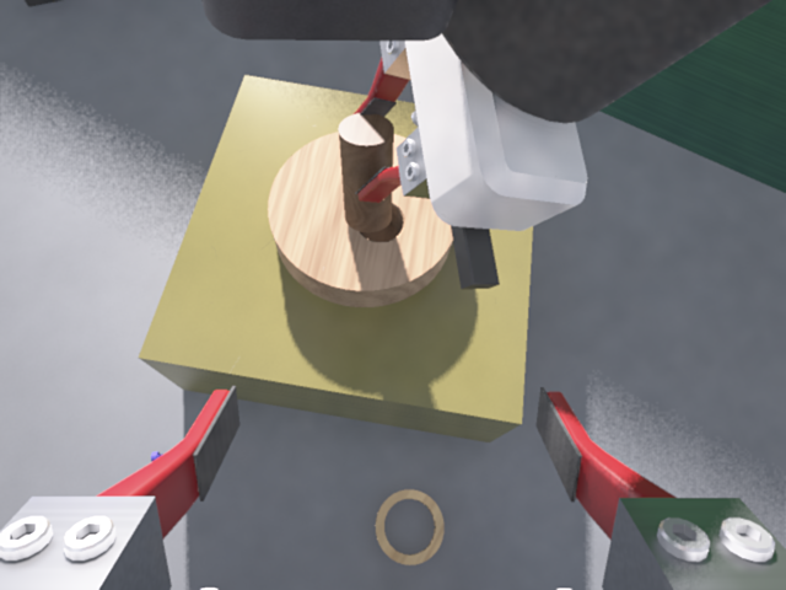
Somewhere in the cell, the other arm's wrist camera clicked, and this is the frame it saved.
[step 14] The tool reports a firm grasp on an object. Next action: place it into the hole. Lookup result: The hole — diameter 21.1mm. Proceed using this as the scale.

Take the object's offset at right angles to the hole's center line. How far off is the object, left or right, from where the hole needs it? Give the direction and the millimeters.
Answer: 5.5 mm left
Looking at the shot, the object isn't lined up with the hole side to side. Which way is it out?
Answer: Left
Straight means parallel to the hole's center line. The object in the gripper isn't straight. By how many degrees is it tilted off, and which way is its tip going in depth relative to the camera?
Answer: 15°, tip toward the camera
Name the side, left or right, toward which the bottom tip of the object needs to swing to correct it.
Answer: left
